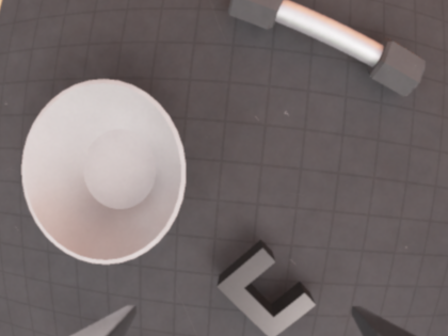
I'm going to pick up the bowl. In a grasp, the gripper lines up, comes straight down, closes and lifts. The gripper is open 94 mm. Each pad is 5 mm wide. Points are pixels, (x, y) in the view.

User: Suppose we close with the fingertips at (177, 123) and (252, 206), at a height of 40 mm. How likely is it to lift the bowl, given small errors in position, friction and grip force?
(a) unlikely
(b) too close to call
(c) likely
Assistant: a
